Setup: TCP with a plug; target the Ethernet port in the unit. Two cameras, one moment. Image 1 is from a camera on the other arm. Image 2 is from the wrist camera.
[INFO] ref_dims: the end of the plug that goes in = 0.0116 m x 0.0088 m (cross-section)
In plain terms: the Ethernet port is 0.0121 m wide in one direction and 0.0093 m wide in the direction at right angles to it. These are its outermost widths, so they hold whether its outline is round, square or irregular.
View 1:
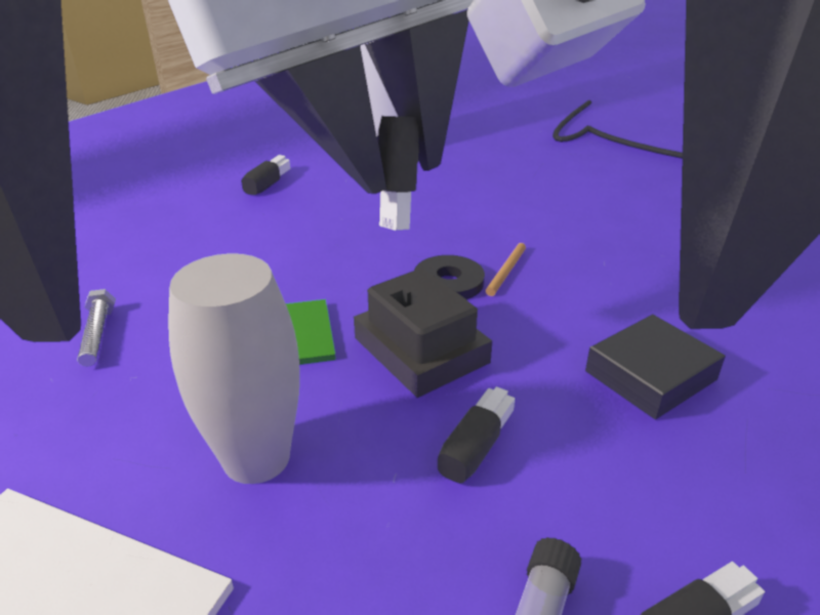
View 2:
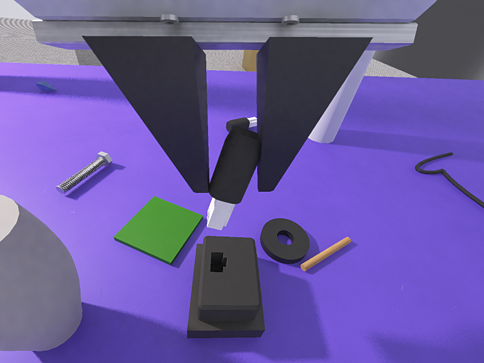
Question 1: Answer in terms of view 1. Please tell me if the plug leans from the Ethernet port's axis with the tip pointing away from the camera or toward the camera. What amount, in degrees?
toward, 19 degrees
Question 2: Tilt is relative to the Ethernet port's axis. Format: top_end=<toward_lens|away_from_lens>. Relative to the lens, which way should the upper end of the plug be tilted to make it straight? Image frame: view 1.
top_end=toward_lens
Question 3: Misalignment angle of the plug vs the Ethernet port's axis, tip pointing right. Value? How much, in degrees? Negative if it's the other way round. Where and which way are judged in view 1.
-3
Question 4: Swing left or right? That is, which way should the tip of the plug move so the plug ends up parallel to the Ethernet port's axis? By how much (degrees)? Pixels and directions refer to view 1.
right, 3 degrees
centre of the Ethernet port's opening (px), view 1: (403, 298)
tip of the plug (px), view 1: (394, 227)
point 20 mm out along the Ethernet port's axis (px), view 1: (403, 259)
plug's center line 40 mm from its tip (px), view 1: (398, 125)
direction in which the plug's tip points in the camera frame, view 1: [-0.05, 0.96, 0.27]
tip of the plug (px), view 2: (214, 220)
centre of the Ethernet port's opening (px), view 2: (217, 261)
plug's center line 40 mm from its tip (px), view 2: (245, 141)
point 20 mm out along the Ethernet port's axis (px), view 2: (220, 241)
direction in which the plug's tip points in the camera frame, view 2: [-0.35, 0.84, 0.41]
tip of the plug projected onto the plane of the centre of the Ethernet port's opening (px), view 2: (209, 261)
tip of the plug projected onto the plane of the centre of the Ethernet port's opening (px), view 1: (396, 301)
